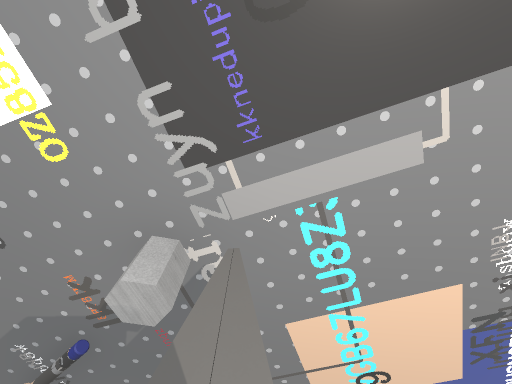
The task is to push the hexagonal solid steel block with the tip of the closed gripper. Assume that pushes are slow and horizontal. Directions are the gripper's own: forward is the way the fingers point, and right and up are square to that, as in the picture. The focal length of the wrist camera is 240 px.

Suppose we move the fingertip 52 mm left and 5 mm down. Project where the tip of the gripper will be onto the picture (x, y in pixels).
(144, 266)

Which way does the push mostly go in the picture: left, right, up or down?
left

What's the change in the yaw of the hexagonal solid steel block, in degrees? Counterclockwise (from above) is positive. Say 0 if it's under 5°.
23
